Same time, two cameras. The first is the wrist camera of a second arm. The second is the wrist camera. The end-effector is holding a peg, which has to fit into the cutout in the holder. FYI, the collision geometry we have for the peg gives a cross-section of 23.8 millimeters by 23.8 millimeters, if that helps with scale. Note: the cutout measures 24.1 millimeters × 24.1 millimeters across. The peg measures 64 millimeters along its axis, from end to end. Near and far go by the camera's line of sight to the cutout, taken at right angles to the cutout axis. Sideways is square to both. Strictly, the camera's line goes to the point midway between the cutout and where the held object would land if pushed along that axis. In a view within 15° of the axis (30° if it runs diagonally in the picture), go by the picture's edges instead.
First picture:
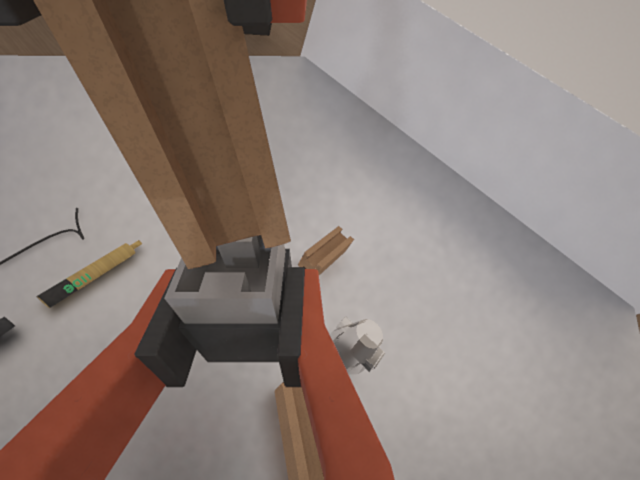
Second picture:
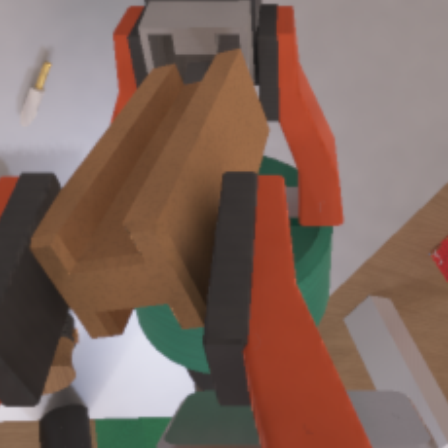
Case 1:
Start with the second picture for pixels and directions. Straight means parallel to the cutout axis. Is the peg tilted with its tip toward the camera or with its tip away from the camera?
It's tilted 7° with its tip away from the camera.
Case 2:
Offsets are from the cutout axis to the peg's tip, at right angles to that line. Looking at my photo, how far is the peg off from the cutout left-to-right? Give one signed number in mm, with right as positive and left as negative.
+5.2 mm
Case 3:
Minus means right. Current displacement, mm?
-5.2 mm
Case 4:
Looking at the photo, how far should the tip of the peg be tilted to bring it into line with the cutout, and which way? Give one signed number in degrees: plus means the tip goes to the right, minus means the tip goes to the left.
-8°
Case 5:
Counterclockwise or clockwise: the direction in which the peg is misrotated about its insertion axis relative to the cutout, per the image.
counterclockwise
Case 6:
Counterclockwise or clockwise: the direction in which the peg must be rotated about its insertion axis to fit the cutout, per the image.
clockwise
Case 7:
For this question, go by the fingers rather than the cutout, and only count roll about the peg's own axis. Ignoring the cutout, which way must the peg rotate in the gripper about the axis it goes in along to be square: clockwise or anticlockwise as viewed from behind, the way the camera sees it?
clockwise
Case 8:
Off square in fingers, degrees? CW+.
-16°
